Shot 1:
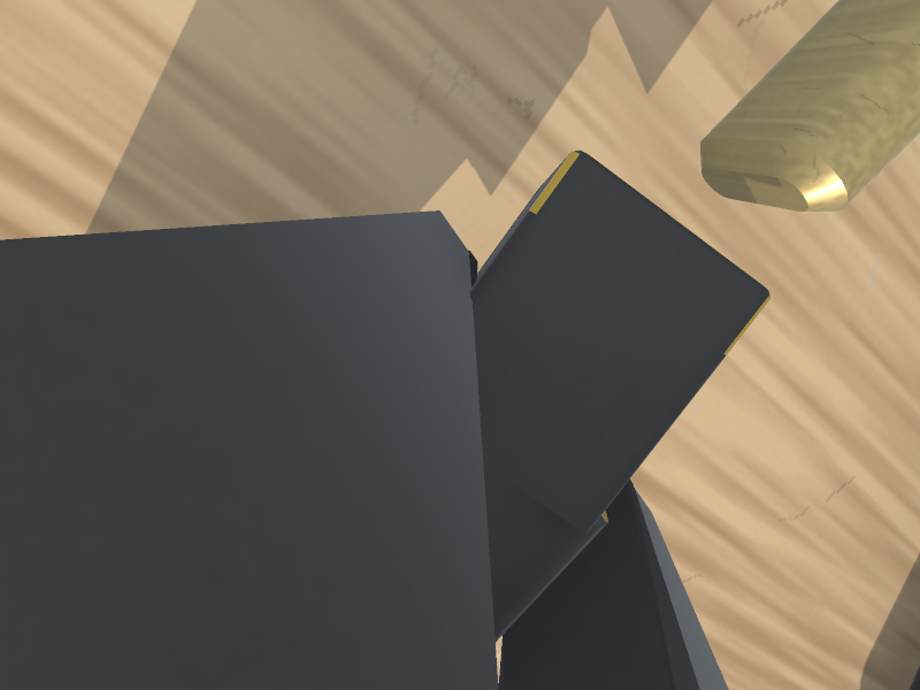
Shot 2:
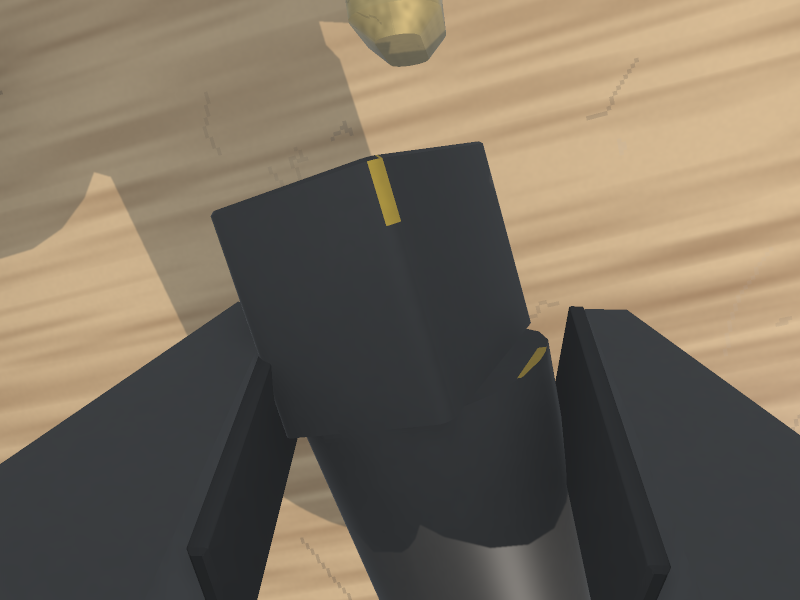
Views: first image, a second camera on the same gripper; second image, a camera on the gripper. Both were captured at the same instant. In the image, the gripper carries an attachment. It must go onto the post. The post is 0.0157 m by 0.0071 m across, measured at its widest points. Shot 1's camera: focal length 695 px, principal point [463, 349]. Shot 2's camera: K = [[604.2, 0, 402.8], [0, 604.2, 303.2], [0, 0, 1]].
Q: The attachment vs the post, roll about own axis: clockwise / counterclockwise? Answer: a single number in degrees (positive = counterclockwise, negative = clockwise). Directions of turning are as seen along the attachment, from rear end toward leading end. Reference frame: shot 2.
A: +19
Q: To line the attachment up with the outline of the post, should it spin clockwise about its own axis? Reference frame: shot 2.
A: yes
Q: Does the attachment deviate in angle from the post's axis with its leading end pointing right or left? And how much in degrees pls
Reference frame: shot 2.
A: left, 9°
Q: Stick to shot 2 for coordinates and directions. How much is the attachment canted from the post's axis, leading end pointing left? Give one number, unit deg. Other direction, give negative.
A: +9
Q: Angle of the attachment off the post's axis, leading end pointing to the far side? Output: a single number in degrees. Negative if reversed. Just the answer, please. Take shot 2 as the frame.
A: +1
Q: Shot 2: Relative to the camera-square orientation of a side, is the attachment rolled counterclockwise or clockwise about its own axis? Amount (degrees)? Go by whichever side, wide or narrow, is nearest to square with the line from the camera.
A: counterclockwise, 29°
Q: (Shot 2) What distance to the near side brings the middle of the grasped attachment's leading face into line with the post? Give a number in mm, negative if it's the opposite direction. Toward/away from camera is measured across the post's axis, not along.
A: +0.4
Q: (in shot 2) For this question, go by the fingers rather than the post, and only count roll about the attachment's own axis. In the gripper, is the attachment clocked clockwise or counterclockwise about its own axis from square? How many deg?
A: counterclockwise, 23°
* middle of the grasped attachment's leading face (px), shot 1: [633, 230]
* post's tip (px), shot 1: [750, 188]
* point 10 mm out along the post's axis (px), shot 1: [660, 279]
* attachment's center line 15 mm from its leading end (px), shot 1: [516, 387]
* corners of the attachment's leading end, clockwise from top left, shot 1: [577, 144], [779, 296], [669, 283], [539, 187]
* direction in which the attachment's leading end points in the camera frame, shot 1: [0.59, -0.80, -0.11]
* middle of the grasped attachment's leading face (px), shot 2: [361, 172]
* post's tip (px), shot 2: [404, 51]
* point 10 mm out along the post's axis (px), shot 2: [419, 173]
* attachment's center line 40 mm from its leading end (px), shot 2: [483, 575]
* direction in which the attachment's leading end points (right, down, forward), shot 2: [-0.29, -0.94, -0.16]
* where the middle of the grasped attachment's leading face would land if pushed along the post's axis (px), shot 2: [345, 61]
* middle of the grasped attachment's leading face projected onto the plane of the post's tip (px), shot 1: [719, 142]
